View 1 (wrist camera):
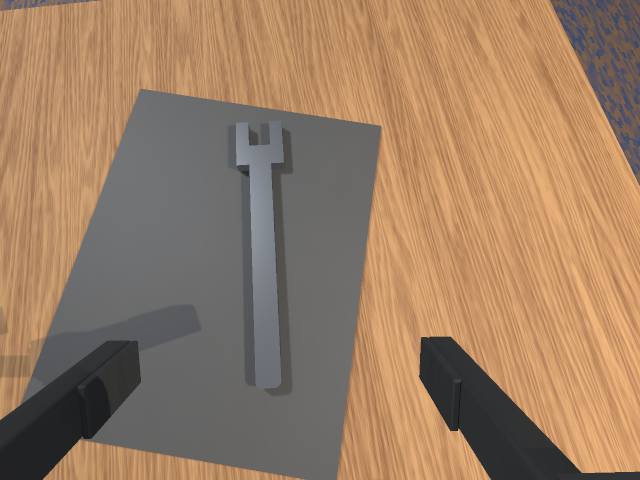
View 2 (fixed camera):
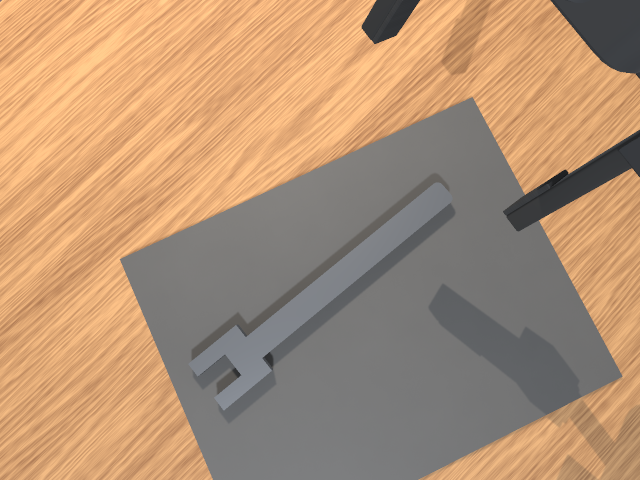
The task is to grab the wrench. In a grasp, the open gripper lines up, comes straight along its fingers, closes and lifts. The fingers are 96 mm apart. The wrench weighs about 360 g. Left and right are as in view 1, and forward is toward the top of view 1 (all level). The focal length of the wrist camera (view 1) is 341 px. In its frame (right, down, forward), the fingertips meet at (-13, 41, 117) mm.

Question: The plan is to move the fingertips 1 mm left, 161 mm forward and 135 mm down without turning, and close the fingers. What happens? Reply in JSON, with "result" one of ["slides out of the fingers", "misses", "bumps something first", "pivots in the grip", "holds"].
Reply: {"result": "bumps something first"}

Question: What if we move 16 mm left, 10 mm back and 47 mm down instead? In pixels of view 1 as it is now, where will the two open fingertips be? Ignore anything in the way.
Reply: (151, 379) and (357, 376)

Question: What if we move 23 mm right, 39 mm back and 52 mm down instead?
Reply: (232, 445) and (440, 440)
